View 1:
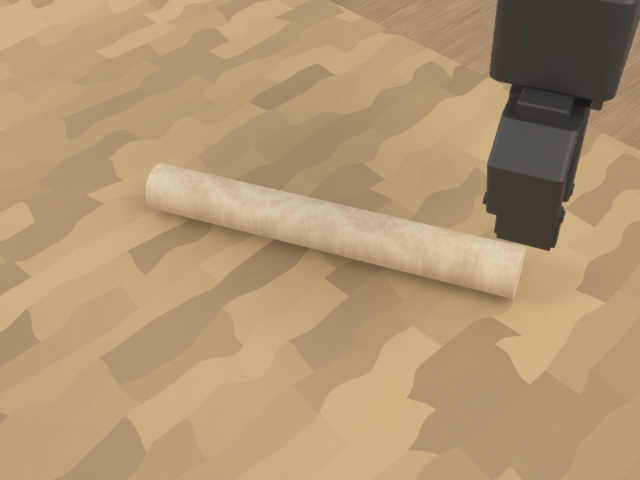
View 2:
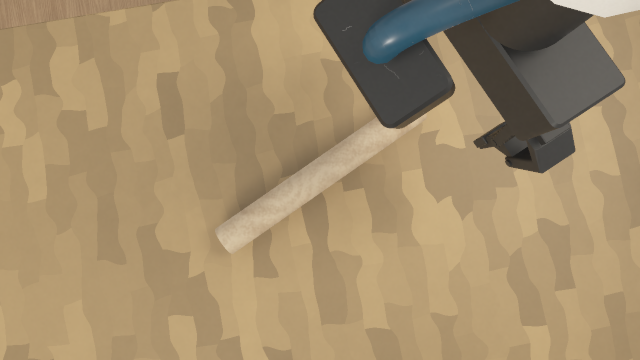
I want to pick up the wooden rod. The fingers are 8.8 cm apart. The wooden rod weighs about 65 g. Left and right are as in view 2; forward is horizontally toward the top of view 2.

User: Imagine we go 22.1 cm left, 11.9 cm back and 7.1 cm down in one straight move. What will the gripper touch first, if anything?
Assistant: Nothing
